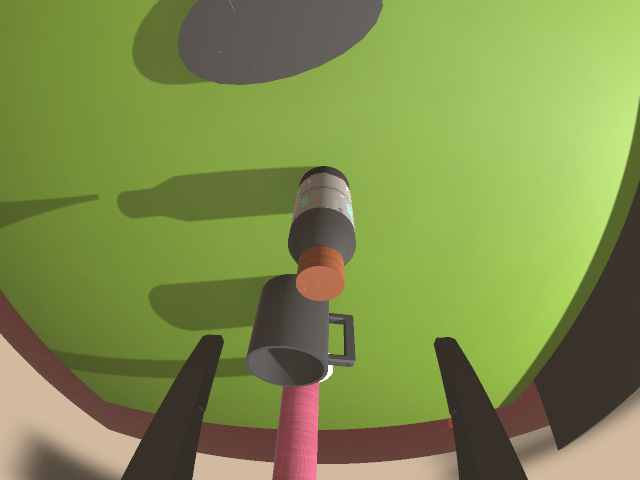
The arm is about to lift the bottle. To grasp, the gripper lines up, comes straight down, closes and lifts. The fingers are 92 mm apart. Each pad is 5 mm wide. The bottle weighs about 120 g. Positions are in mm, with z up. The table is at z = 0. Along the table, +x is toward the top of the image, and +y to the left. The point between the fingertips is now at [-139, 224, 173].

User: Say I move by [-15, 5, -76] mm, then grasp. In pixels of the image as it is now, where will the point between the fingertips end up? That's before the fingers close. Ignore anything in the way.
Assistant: [321, 257]

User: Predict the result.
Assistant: It's held firmly, and lifts cleanly.
